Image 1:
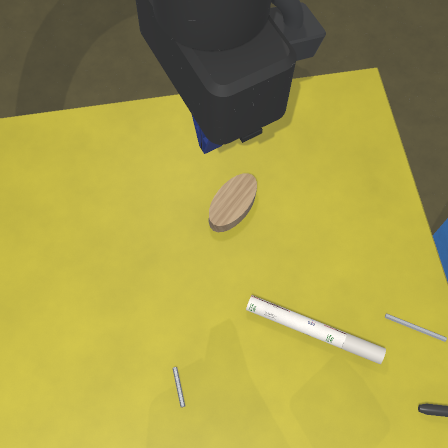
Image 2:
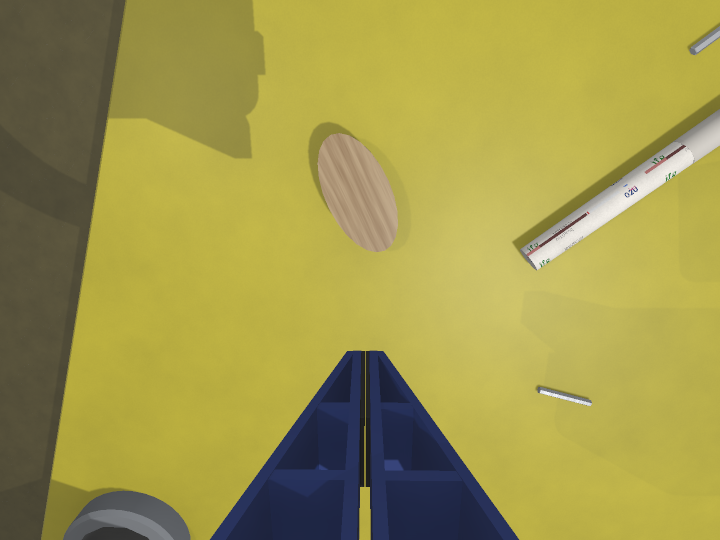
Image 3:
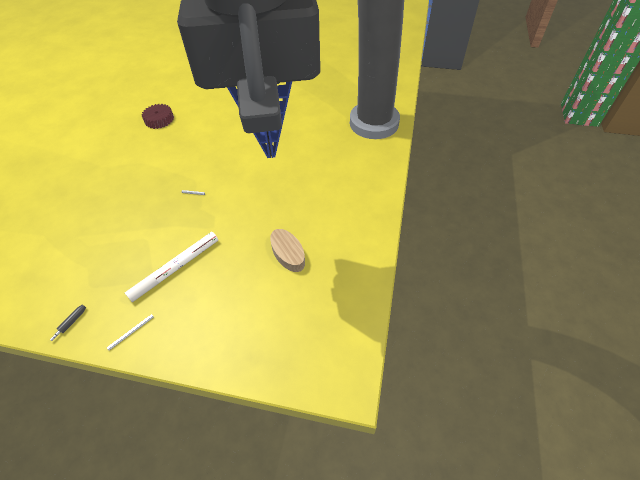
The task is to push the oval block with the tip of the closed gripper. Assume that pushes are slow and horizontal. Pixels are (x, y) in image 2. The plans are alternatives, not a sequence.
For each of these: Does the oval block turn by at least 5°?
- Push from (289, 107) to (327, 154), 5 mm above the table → No
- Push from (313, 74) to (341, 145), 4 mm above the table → No
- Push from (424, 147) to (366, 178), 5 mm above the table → Yes
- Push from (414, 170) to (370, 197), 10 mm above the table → Yes
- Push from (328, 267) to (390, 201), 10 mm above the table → Yes
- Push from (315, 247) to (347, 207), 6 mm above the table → No
